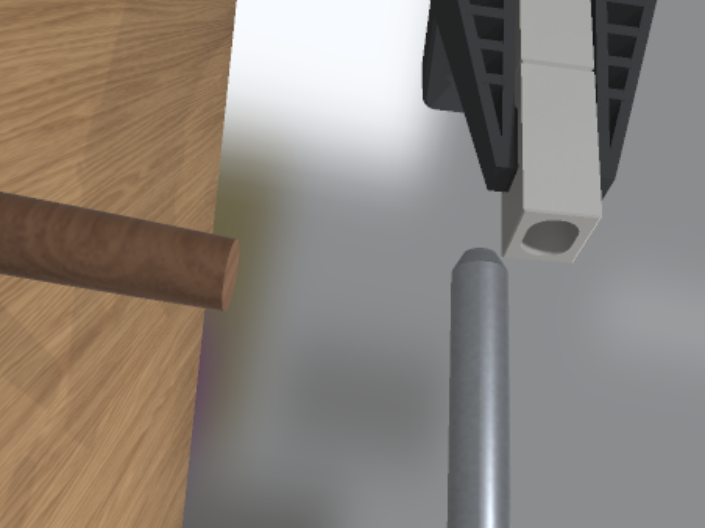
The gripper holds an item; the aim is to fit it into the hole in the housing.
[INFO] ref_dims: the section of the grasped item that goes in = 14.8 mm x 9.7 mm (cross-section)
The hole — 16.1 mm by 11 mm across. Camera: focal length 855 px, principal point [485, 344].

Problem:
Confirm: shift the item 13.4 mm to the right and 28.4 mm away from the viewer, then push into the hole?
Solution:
No. Turn the item 10° clockwise, as seen from its rear end. Then make that move, and guide it straight in.
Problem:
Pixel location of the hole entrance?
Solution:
[549, 238]
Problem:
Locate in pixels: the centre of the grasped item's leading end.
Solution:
[479, 259]
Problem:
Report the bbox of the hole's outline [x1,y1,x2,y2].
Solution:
[521, 220, 578, 255]
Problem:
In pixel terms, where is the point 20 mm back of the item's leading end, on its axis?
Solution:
[479, 367]
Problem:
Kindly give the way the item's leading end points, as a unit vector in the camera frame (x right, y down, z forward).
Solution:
[0.00, -0.93, 0.36]
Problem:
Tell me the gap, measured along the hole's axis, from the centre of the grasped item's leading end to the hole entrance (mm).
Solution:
18.9 mm
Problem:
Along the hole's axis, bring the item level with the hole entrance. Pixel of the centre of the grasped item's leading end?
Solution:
[480, 166]
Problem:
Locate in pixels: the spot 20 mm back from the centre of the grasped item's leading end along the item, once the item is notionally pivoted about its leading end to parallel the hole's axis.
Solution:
[479, 368]
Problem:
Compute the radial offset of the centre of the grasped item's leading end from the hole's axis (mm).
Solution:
31.4 mm
